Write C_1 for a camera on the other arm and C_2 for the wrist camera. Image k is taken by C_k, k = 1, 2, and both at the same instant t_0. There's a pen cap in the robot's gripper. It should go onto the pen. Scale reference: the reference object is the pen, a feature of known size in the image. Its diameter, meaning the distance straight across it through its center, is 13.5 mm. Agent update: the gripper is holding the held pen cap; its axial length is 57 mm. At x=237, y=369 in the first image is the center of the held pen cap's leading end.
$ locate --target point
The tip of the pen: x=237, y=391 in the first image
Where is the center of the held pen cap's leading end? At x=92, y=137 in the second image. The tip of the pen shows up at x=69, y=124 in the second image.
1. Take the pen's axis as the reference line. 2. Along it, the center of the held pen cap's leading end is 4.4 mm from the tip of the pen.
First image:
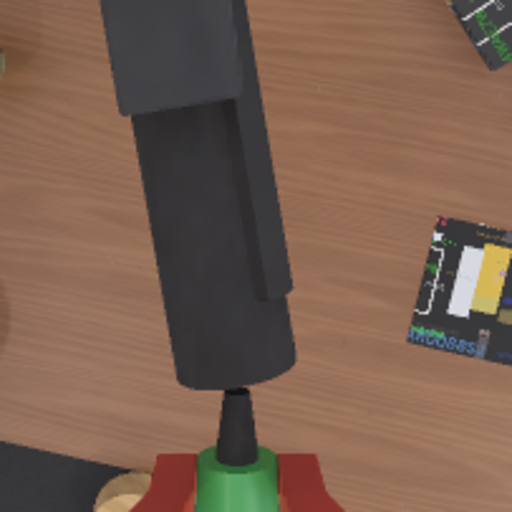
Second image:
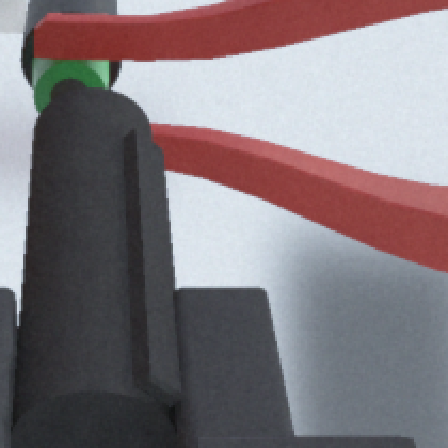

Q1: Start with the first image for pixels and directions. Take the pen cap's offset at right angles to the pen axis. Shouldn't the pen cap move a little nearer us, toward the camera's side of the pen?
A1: No
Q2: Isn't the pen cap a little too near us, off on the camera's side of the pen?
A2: Yes
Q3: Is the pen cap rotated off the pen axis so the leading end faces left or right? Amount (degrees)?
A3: 10 degrees right
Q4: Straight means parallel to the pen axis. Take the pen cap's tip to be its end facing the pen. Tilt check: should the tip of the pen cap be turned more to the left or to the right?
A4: left
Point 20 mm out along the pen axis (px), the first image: x=237, y=261
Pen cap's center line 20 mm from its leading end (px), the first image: x=214, y=237
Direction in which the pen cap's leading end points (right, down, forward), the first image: [0.17, 0.98, 0.07]
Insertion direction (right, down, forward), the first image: [0.00, 1.00, 0.08]
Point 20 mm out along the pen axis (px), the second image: x=68, y=187
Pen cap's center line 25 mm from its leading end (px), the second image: x=93, y=247
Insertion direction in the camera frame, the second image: [-0.01, -0.54, 0.84]
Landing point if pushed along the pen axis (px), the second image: x=92, y=124
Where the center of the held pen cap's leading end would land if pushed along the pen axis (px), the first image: x=237, y=398
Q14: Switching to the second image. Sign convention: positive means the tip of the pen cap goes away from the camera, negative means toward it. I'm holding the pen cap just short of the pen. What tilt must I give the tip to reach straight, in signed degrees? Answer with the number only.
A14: 10
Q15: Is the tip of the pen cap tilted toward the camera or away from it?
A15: toward
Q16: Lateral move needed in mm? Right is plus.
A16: -4 mm
